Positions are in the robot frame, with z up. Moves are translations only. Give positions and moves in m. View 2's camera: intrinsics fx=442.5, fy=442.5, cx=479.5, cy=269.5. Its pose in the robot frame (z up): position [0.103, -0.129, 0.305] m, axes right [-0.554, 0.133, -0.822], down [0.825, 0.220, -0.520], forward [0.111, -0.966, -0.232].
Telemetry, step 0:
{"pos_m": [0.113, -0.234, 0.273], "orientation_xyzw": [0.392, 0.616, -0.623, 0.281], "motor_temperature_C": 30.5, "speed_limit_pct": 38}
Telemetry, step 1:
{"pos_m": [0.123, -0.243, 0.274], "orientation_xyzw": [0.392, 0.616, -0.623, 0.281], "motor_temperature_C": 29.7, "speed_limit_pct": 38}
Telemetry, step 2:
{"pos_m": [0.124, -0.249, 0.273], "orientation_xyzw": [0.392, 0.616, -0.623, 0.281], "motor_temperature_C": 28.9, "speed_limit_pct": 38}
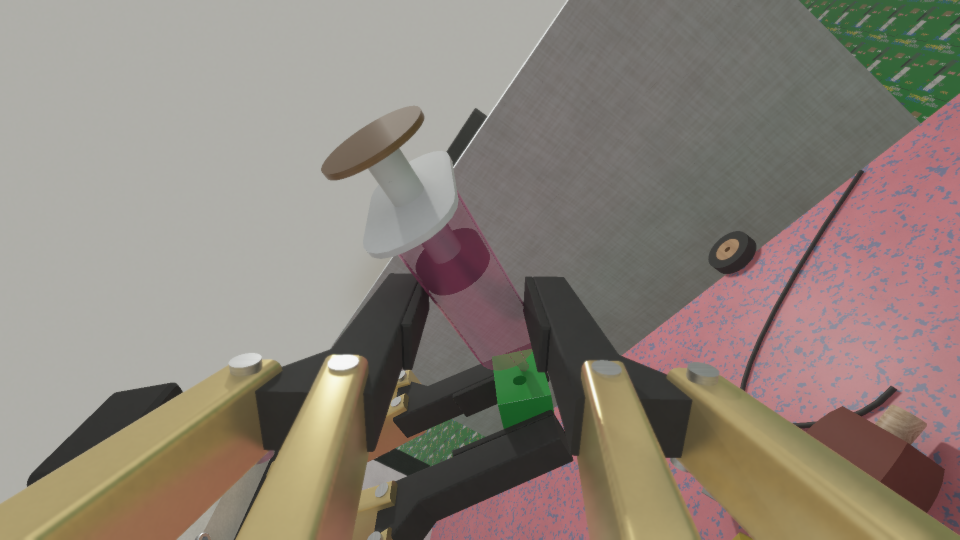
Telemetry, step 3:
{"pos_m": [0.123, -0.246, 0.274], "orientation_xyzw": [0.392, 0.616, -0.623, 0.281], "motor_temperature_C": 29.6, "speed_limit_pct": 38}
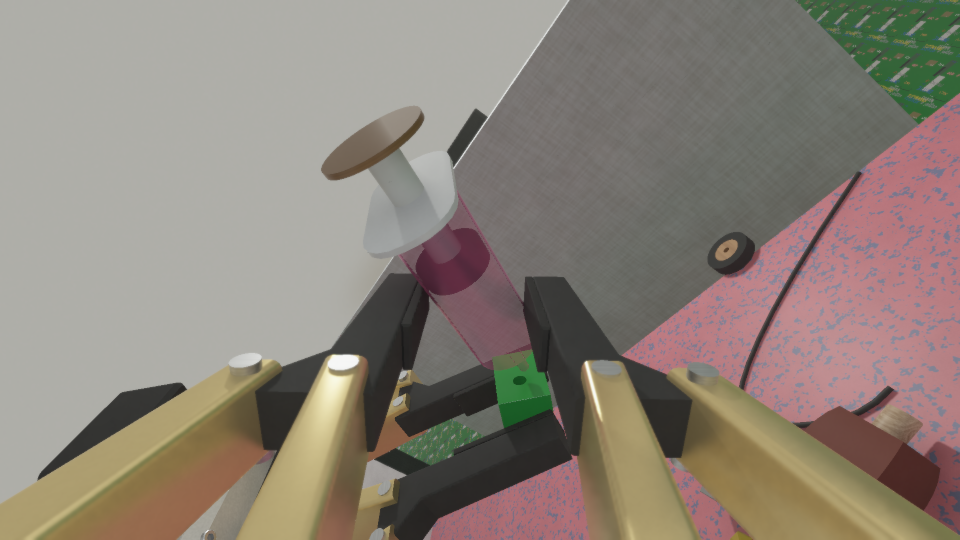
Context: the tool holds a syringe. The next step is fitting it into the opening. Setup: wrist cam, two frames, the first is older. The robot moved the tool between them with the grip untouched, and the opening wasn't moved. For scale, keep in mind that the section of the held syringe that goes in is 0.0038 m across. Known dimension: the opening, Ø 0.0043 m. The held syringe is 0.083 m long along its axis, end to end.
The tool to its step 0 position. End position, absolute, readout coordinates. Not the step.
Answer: [0.113, -0.234, 0.273]
